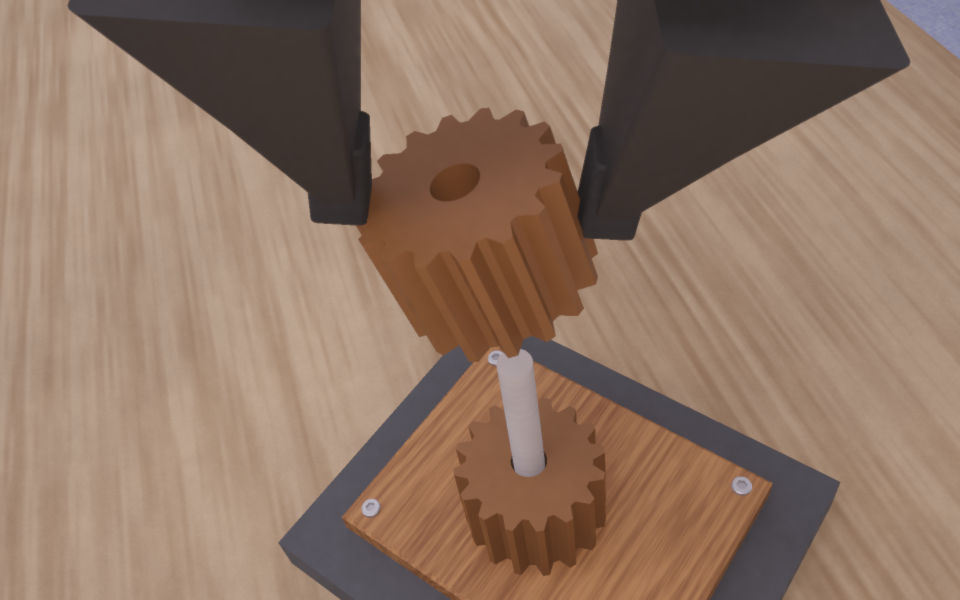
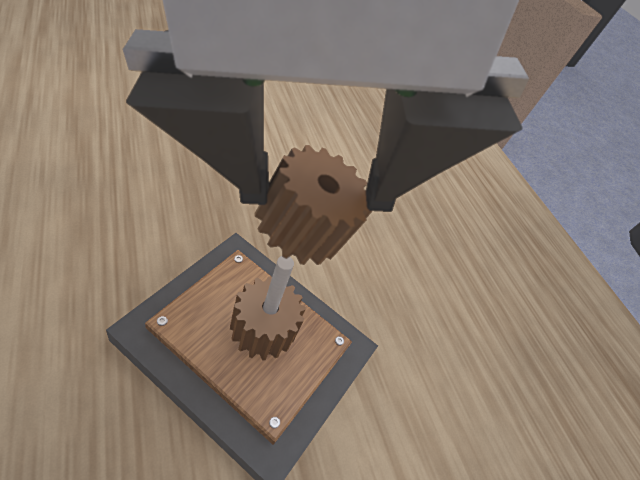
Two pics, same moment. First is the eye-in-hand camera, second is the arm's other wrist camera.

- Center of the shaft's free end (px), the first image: [514, 363]
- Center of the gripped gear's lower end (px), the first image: [501, 279]
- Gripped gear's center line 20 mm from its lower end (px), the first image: [461, 196]
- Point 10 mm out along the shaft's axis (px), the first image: [509, 330]
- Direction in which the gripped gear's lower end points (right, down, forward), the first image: [0.32, 0.62, 0.72]
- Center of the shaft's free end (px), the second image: [285, 262]
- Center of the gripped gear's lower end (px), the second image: [299, 225]
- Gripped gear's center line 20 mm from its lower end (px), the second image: [324, 189]
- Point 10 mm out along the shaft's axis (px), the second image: [290, 247]
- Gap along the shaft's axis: 2.4 cm
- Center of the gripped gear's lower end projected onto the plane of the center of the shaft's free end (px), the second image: [286, 262]
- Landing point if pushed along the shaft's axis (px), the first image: [513, 363]
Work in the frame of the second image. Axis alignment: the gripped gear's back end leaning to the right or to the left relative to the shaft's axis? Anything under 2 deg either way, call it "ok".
Right
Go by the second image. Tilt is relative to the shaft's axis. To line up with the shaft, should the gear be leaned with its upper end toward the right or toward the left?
Its upper end should be leaned toward the left.
